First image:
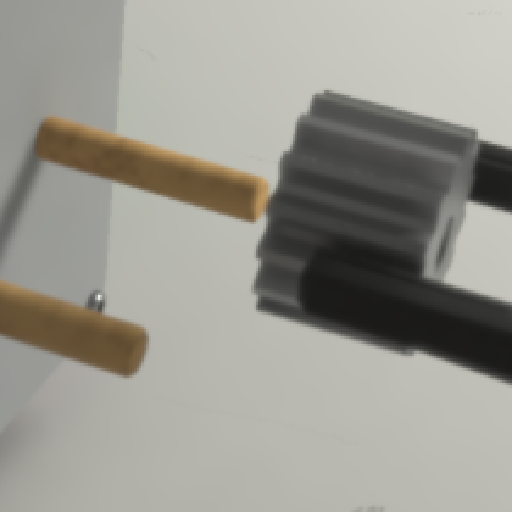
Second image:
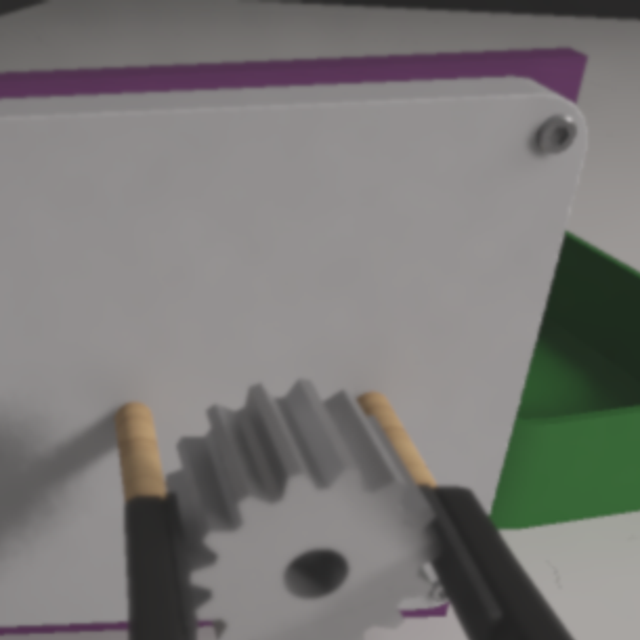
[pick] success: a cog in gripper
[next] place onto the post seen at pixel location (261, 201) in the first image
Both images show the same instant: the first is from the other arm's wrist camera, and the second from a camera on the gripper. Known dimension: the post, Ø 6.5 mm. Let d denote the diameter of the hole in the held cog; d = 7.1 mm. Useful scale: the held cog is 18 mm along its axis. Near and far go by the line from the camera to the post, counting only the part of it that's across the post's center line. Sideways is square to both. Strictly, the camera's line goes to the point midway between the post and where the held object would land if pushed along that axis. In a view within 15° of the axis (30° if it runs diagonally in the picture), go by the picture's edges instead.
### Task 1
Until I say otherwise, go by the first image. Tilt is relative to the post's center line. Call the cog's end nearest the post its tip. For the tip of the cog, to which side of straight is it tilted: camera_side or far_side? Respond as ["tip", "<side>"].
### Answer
["tip", "camera_side"]
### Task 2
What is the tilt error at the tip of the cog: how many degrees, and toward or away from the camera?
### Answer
2.4° toward the camera
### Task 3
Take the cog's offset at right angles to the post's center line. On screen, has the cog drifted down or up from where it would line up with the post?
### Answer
Up
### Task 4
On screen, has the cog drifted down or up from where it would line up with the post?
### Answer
Up
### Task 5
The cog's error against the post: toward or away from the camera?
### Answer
Toward
